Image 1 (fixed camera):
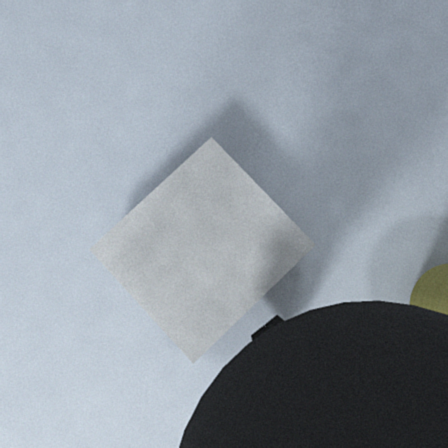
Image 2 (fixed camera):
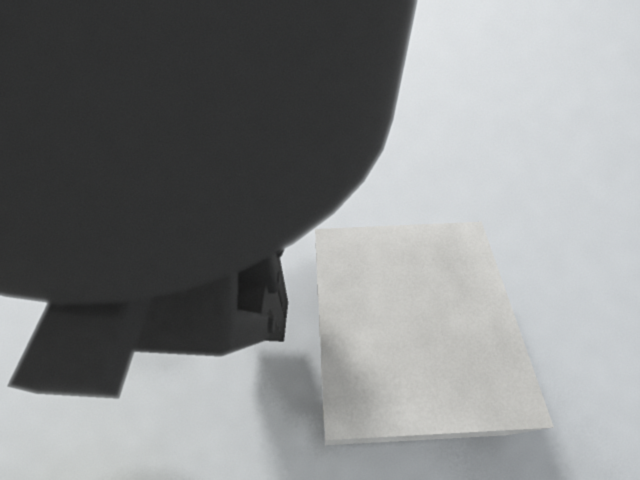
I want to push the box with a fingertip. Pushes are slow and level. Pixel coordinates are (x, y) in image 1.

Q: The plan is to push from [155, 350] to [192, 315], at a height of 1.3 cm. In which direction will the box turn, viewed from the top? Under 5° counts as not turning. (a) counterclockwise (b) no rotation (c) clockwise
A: a
